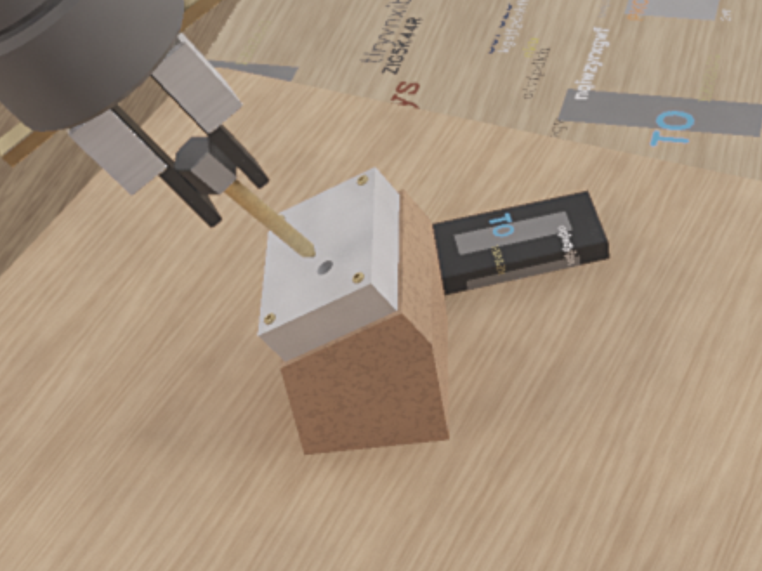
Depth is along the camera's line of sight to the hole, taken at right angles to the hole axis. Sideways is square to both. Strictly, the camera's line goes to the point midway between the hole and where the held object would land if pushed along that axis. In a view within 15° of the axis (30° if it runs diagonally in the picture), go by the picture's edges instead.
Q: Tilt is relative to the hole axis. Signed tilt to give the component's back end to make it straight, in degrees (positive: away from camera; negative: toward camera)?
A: +6°
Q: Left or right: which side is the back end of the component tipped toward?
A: Left
